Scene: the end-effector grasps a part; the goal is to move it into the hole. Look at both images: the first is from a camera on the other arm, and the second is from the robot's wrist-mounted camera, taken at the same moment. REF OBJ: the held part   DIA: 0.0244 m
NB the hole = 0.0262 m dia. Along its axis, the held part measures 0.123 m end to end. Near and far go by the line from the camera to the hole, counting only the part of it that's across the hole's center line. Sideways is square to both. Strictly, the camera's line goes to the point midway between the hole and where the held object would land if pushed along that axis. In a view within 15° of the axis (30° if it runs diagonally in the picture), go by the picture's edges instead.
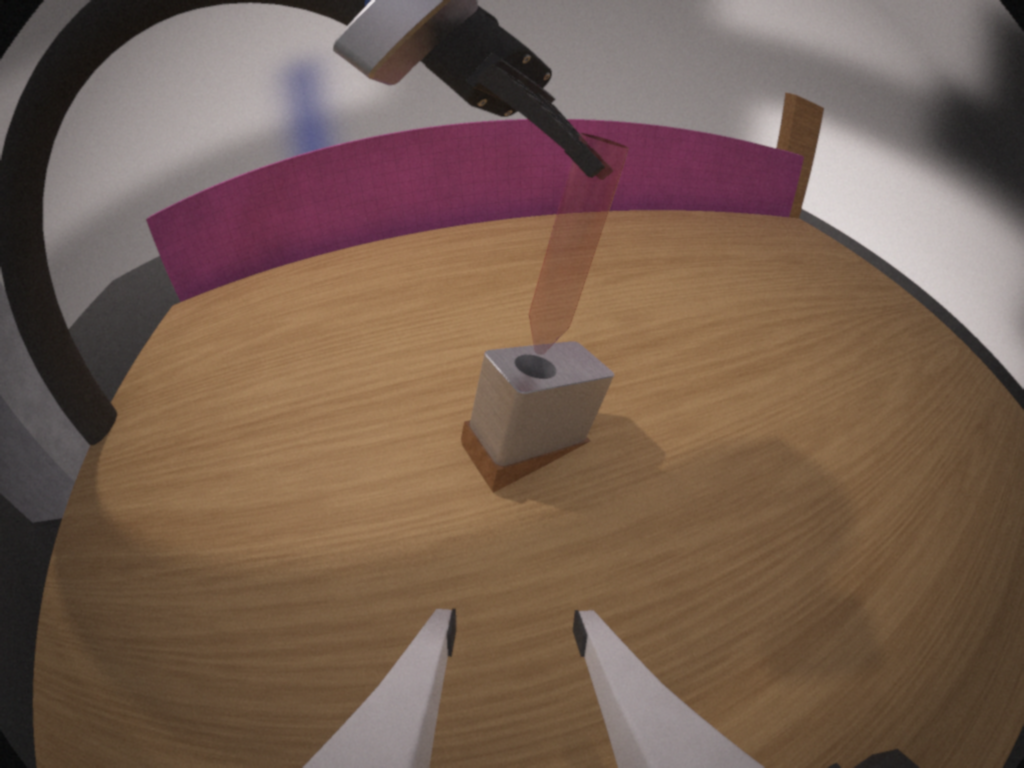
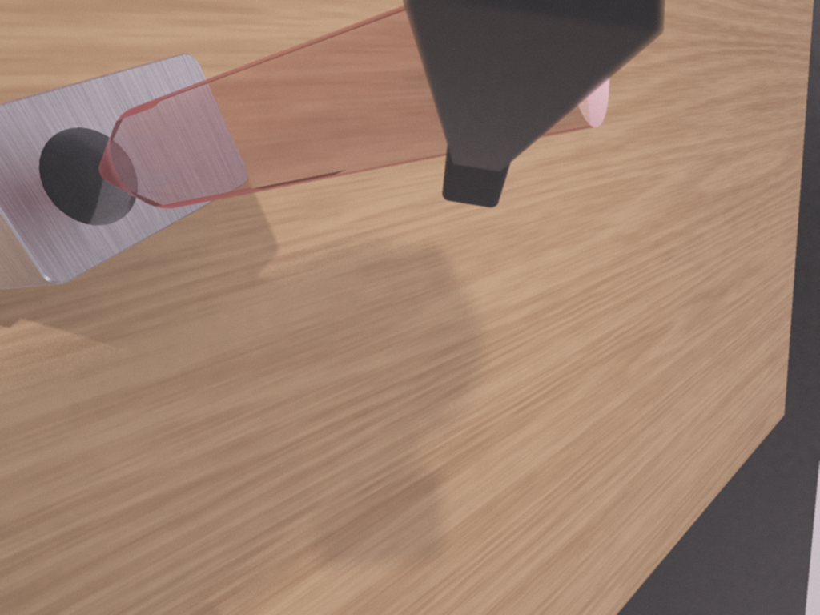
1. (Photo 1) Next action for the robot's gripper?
It's lined up and straight, so guide it straight in.
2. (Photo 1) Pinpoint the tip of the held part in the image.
(539, 352)
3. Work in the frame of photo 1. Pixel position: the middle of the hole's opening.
(535, 366)
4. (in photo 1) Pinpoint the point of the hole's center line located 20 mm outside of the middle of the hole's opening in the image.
(544, 337)
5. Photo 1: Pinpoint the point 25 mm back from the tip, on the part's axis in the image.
(551, 314)
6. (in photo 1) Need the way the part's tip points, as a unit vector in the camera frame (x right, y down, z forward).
[-0.24, 0.78, 0.57]
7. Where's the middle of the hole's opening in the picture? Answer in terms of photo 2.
(91, 177)
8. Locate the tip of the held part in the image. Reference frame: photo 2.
(110, 171)
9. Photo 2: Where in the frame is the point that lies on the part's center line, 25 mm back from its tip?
(168, 155)
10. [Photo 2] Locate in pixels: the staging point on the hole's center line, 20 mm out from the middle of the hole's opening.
(133, 165)
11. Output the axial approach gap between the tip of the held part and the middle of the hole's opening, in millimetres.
10
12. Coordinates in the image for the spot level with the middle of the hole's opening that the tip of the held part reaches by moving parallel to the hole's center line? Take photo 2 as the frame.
(90, 177)
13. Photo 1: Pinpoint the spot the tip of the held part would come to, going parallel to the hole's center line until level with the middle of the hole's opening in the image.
(535, 366)
